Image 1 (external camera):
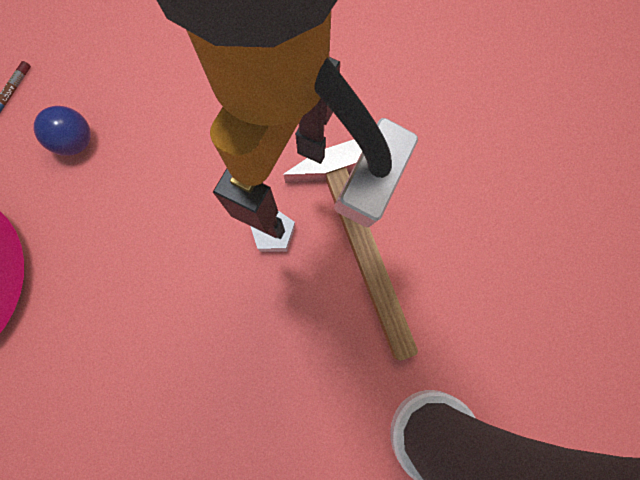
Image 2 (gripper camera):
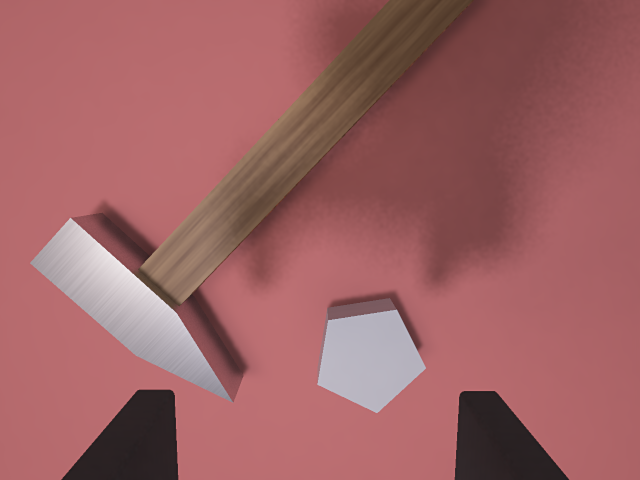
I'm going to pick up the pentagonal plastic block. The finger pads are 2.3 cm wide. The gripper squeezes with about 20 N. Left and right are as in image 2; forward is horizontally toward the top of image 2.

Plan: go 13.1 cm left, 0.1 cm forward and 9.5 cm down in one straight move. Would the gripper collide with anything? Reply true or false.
true
